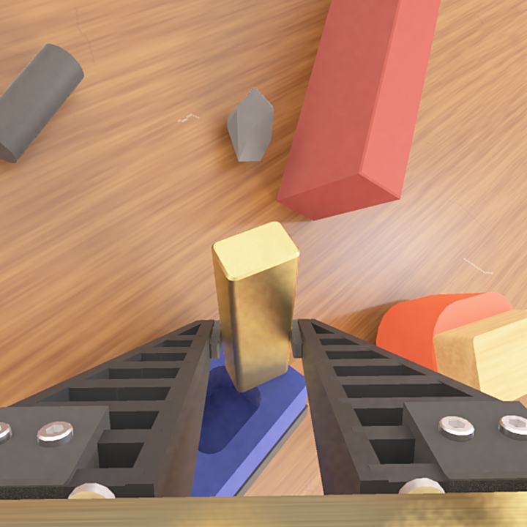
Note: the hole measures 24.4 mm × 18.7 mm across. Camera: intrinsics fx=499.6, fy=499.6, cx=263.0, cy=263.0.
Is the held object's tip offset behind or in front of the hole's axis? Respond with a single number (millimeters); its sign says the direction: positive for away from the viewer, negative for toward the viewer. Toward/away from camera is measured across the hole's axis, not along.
+11

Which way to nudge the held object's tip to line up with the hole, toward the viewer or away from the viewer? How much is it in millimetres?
11 mm toward

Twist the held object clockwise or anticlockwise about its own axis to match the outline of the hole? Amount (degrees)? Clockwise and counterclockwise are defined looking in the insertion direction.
24 degrees anticlockwise

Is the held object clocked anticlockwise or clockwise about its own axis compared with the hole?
Clockwise

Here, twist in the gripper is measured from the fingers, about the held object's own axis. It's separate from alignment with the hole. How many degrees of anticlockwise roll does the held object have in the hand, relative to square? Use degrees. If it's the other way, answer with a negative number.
+25

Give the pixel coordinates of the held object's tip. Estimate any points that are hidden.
(256, 367)

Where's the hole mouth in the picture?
(216, 407)

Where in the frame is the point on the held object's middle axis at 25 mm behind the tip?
(256, 325)

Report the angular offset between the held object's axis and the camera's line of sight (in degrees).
26

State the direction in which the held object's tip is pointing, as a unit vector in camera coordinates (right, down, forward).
[-0.01, 0.61, 0.79]

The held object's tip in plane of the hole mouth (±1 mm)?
Yes

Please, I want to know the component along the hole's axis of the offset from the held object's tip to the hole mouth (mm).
0

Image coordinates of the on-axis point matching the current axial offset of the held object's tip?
(216, 407)

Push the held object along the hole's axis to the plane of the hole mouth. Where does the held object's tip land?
(256, 367)

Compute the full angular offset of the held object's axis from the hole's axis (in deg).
0
